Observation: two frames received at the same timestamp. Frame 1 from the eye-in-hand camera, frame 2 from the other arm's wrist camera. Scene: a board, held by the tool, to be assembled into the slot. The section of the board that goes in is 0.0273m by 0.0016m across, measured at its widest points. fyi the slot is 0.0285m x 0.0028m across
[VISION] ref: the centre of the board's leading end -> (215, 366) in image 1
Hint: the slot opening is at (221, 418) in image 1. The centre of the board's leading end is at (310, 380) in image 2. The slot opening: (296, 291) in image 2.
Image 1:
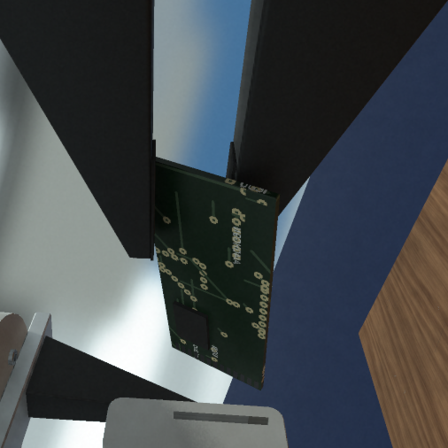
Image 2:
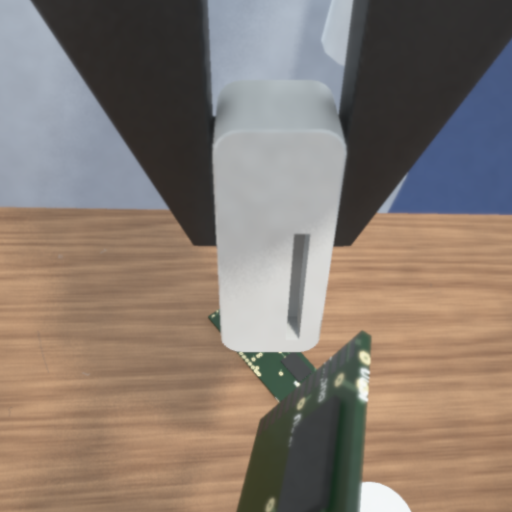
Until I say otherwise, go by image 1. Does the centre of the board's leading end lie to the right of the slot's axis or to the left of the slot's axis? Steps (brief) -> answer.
Leading end at (215, 366), slot at (221, 418)
Gap along the axis ≈ 21.4 mm
Pushed straight in, it lands at (209, 416)
Its miss has a component of 12.1 px left
Scale that way ≈ 3.4 px/mm
Offset = 12.1 / 3.4 = 3.6 mm
=> Left
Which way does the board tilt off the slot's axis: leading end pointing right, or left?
Right
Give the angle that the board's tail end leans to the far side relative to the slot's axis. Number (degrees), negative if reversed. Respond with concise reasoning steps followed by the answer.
Leading end at (215, 366)
50 mm back along its center line: (209, 240)
If it were straight, that would be at (236, 207)
The difference has a component of 29.9 px to the near side
At about 2.43 px/mm, that's 29.9 / 2.43 = 12.3 mm
Its tail end leans asin(12.3 / 50) = 14° that way, so its leading end points to the far side
=> -14
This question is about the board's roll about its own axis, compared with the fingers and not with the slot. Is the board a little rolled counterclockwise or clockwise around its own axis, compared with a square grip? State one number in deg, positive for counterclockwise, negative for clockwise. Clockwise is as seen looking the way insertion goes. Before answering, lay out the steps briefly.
Across its leading end, its midline runs from (173, 345) to (262, 388)
Square in the fingers, that would run from (166, 367) to (266, 364)
So it's rolled about 31° clockwise
=> -31
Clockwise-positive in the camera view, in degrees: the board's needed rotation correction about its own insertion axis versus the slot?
-30°
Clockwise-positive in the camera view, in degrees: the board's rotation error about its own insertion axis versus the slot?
30°
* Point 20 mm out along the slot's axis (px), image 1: (228, 371)
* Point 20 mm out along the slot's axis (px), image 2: (305, 385)
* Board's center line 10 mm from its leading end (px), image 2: (300, 436)
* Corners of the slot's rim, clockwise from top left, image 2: (294, 233), (310, 234), (299, 339), (285, 339)
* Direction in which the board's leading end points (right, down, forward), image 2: [0.24, -0.55, 0.80]
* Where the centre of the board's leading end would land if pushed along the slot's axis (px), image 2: (300, 278)
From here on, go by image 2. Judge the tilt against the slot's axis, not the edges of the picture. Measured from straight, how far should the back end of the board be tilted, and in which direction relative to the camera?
9°, away from the camera
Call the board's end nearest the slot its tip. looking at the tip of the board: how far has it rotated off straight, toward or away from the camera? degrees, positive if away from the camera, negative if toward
+9°
